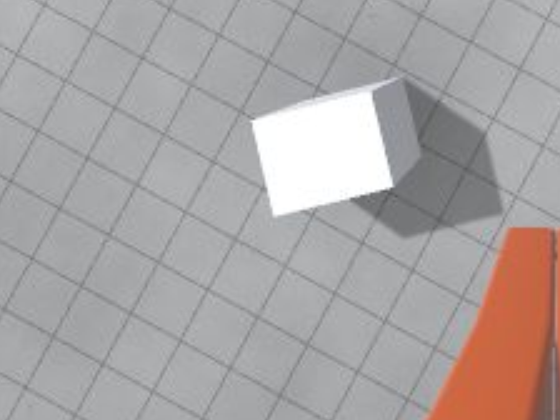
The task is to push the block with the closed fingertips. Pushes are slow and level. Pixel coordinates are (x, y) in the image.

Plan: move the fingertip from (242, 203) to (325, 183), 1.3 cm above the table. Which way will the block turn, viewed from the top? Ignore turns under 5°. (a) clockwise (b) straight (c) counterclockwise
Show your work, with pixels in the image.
In the image, it goes mostly right.
The center of mass is at (344, 140). Projected to the push's height, it's at (347, 137).
The push's line passes below the center of mass.
Pushing right, below the center of mass, turns it counterclockwise.
Answer: c
